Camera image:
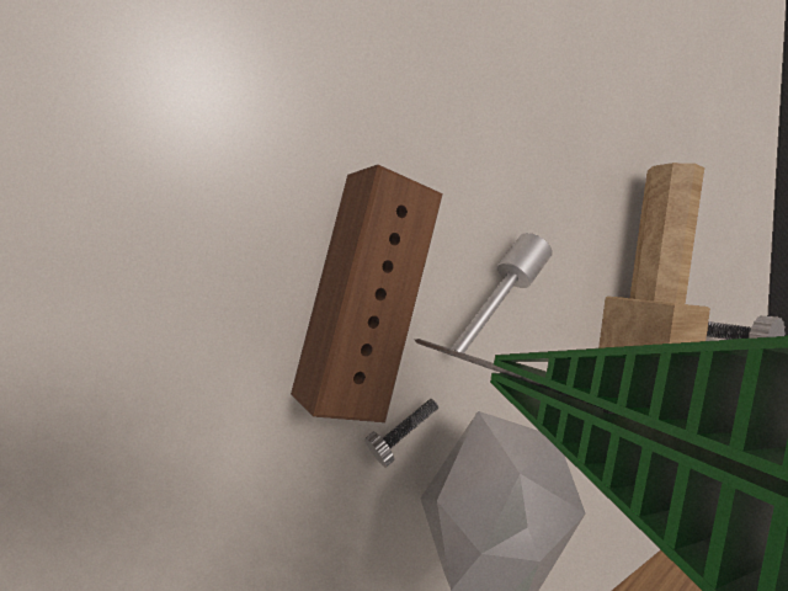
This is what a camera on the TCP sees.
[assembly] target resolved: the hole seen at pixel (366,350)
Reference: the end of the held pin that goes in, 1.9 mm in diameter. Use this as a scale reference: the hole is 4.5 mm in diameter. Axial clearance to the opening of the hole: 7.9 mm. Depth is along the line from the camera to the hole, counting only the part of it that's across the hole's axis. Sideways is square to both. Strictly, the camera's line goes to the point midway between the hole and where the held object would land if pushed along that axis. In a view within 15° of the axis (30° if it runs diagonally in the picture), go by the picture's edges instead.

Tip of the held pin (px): [414, 339]
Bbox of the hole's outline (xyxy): [360, 343, 372, 356]
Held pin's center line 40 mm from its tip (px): [498, 368]
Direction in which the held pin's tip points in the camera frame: [-0.51, -0.10, 0.86]
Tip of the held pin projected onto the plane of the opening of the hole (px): [402, 335]
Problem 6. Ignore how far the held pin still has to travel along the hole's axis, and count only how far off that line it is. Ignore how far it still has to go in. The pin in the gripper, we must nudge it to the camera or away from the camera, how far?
To the camera, 11.3 mm.
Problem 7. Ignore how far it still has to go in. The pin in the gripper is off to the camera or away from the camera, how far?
Away from the camera, 11.3 mm.
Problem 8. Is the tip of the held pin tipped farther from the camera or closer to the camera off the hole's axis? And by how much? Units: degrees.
0°
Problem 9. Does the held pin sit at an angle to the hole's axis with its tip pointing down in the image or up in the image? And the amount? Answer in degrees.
0°
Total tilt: 0°
